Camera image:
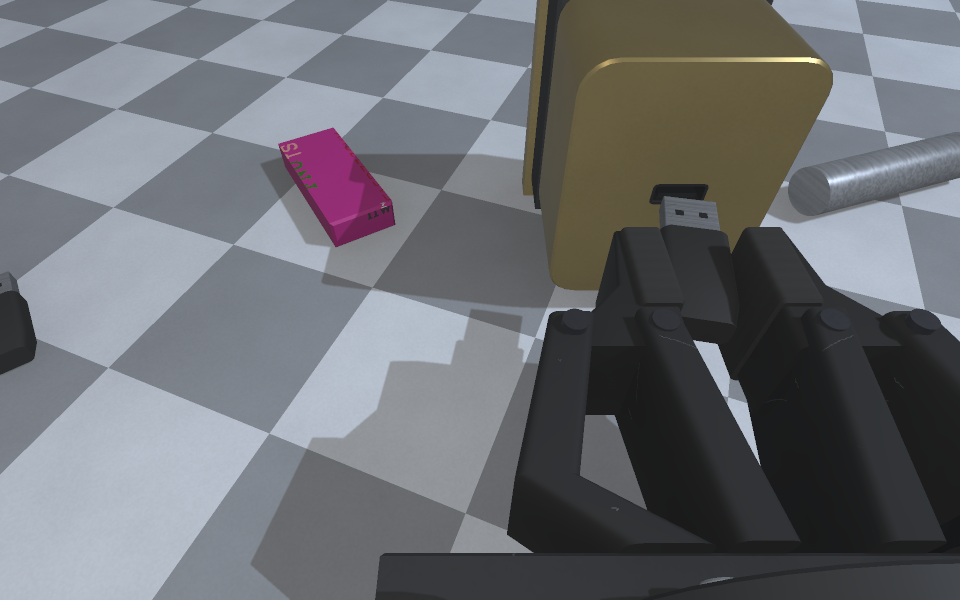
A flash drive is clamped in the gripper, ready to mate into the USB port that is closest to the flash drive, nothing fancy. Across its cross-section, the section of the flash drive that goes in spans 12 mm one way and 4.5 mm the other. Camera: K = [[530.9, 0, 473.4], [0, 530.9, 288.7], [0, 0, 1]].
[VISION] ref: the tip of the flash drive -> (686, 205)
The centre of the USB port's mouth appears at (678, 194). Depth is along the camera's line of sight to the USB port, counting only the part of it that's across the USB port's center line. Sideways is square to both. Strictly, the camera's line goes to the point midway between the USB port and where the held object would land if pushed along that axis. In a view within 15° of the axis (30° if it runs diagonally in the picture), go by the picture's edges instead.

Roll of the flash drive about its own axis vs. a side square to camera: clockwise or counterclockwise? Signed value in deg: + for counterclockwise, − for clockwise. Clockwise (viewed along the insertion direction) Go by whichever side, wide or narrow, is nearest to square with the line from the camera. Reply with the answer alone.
-20.5

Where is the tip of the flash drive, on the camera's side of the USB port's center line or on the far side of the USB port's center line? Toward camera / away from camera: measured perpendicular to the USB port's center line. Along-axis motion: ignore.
camera's side

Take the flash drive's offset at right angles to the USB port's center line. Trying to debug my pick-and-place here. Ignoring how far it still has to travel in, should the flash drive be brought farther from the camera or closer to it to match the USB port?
Farther

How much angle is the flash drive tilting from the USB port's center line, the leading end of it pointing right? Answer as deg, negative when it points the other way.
9.9

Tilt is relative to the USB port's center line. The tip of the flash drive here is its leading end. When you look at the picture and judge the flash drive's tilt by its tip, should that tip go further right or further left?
The tip should go further left.

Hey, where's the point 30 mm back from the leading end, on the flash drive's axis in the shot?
(696, 300)

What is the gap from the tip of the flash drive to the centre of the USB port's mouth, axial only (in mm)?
7.2 mm

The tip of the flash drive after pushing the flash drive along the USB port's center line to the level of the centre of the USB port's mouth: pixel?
(679, 187)

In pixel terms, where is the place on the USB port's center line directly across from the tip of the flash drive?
(686, 212)
